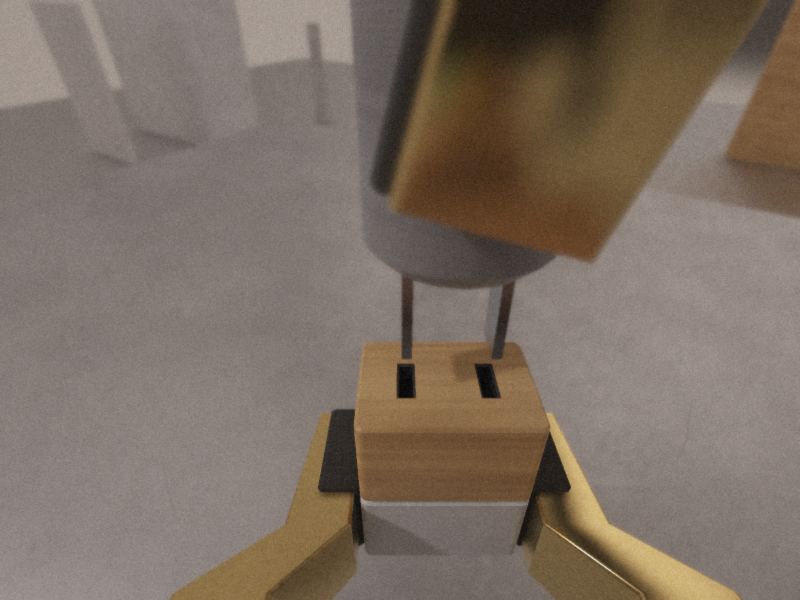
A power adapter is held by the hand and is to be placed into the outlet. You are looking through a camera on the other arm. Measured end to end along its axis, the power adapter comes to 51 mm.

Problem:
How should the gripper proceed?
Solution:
It's lined up and straight, so slide it straight in.

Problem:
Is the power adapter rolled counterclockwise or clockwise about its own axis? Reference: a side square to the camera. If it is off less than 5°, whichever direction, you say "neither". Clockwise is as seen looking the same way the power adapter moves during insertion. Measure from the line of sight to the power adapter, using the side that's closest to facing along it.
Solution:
counterclockwise
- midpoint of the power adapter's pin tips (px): (449, 346)
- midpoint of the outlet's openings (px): (446, 380)
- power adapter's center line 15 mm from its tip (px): (456, 256)
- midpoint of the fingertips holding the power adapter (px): (459, 158)
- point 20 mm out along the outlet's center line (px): (455, 267)
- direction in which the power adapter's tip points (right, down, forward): [0.00, 0.84, 0.55]
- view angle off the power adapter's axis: 51°
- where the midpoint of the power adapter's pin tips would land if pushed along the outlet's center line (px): (446, 380)
